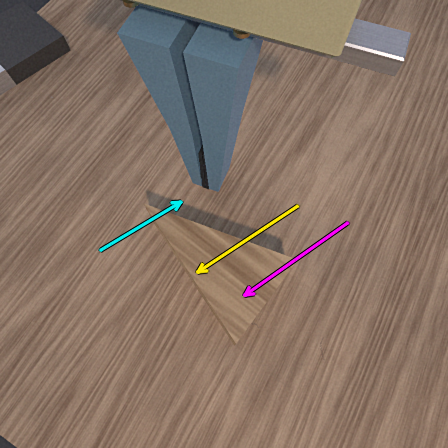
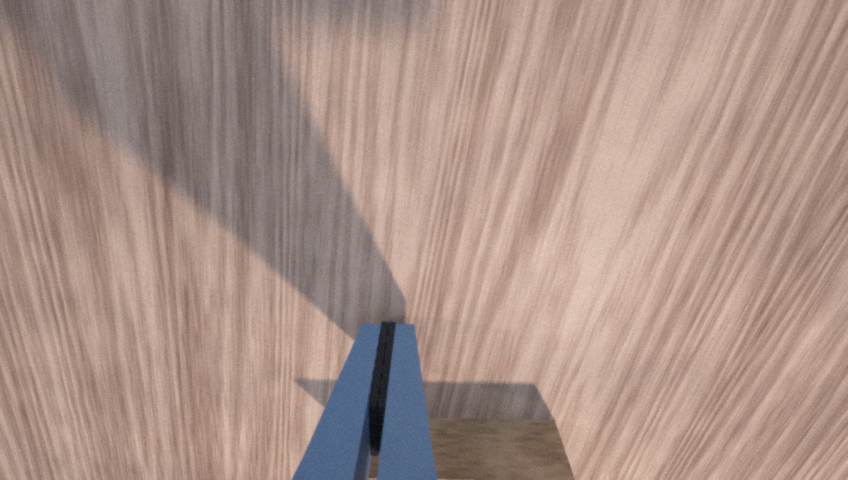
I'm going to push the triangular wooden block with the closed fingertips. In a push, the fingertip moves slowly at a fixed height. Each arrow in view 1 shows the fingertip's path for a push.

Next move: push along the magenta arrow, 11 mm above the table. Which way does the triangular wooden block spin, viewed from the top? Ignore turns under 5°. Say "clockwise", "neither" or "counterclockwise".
clockwise
